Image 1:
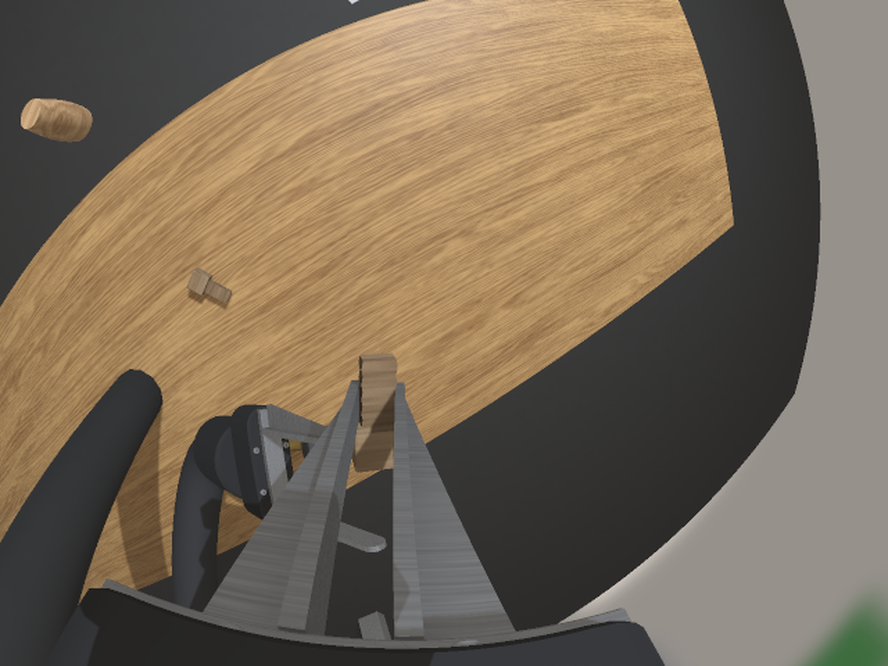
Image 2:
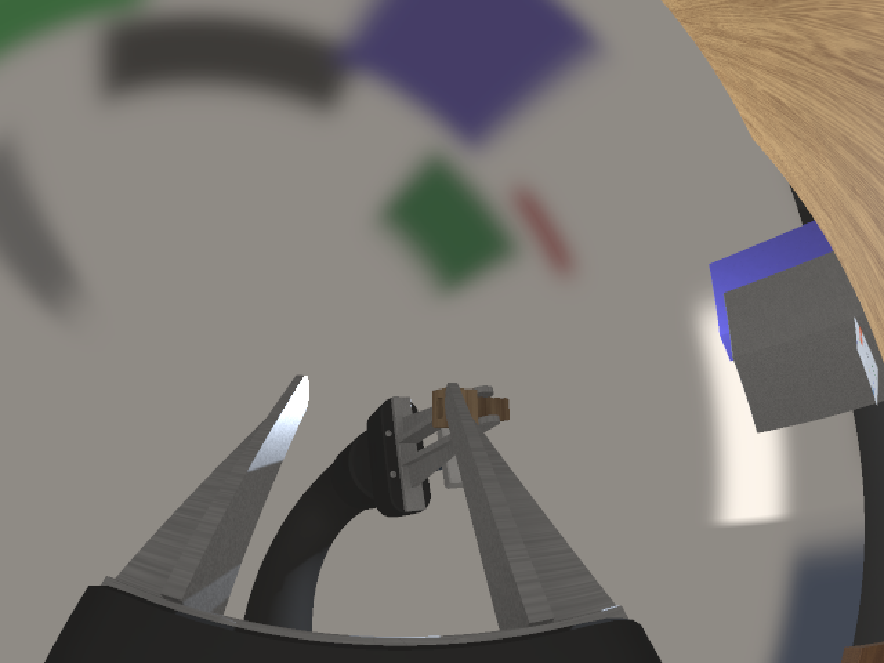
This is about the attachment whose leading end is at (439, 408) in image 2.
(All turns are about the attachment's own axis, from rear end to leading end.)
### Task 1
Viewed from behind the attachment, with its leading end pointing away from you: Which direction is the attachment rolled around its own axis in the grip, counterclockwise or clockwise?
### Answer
counterclockwise
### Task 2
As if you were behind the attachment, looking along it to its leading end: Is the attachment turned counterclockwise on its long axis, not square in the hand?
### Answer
yes
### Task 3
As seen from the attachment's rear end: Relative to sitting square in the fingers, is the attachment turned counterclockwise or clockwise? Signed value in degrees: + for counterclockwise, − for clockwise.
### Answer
15
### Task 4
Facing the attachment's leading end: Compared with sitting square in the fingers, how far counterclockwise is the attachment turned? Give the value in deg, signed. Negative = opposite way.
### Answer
-15
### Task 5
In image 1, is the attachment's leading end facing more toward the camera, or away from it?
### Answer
away
